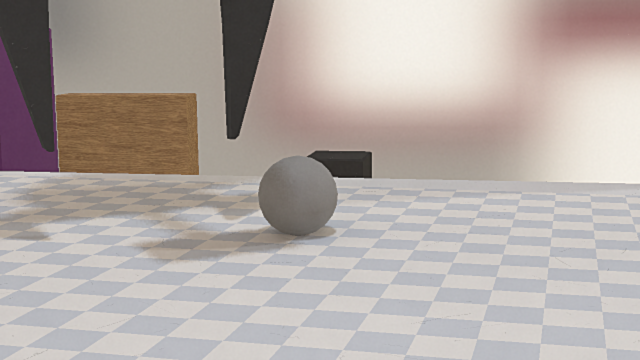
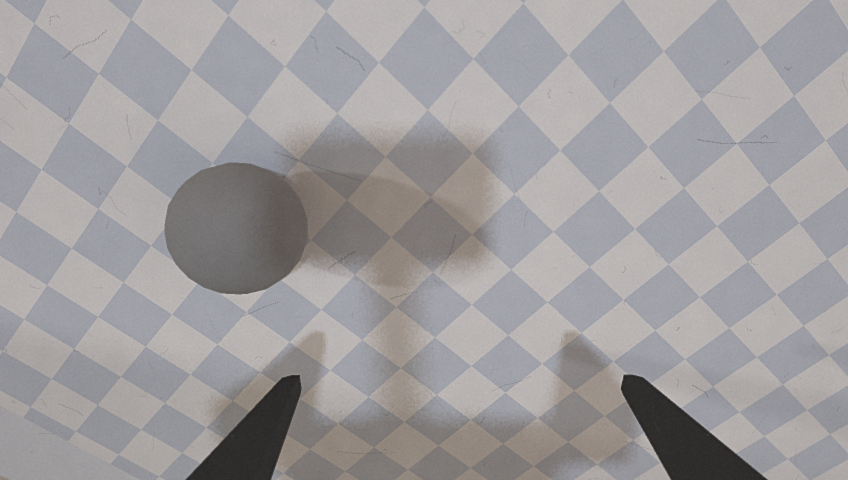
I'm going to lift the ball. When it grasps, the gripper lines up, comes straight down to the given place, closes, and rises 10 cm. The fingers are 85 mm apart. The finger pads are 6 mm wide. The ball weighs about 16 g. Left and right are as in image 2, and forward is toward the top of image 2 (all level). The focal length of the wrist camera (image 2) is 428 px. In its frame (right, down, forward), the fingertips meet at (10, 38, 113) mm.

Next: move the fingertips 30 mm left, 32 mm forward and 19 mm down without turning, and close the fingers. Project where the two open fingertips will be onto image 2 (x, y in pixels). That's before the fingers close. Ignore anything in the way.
(199, 241) and (506, 240)

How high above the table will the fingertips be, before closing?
24 mm

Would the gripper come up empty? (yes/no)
yes
